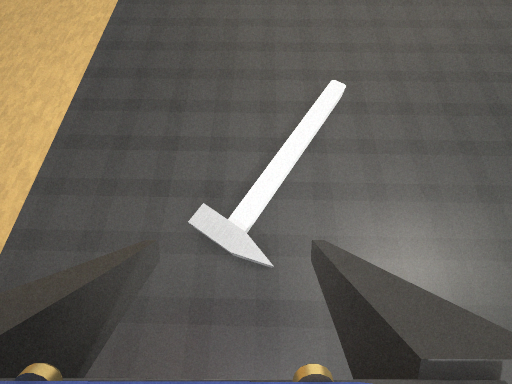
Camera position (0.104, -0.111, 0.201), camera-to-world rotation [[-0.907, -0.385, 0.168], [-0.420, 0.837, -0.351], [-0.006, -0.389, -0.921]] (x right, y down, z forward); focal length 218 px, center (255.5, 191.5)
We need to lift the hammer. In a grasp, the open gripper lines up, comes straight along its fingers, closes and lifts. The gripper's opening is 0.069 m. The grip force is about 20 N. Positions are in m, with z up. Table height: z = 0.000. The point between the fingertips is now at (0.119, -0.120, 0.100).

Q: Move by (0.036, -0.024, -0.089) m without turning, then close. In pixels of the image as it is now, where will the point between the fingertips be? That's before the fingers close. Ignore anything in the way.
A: (220, 221)

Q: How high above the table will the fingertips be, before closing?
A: 0.011 m

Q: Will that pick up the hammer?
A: Yes
